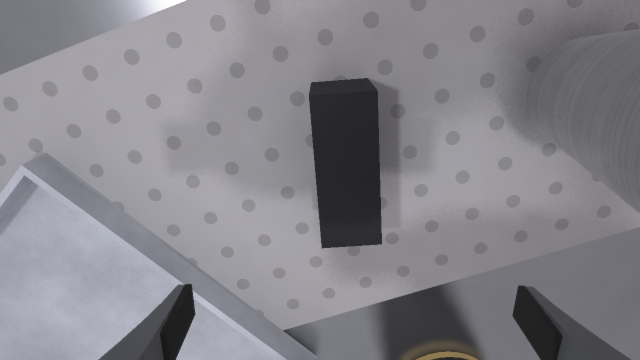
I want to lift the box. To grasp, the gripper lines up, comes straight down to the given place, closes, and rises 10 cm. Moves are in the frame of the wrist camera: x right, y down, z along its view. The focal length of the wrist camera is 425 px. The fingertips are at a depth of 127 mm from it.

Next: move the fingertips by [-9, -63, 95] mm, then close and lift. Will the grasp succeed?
Yes.

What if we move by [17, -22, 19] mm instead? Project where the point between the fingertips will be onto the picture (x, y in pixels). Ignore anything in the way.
[398, 218]

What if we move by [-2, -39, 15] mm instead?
[345, 170]

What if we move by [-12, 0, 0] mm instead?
[314, 299]

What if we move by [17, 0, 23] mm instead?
[397, 281]
